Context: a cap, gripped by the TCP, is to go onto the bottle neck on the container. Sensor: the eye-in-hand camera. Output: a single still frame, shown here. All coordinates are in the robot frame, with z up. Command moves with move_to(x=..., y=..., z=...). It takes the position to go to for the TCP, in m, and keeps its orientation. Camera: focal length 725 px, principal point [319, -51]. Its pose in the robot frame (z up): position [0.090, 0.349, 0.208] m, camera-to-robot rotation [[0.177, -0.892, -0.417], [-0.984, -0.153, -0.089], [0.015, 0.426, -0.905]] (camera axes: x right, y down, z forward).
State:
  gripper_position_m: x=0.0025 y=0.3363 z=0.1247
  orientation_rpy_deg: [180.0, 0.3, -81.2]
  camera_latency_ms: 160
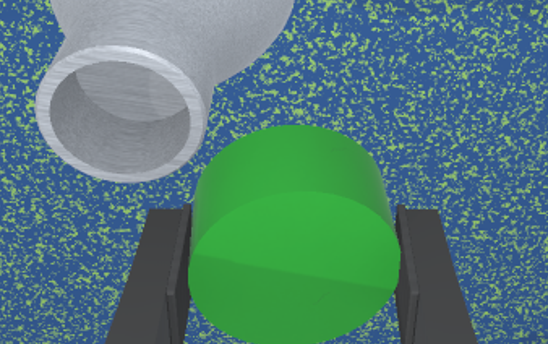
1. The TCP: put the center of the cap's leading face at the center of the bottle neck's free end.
move_to(x=0.0132, y=0.3648, z=0.1233)
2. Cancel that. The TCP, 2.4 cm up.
move_to(x=0.0025, y=0.3363, z=0.1487)
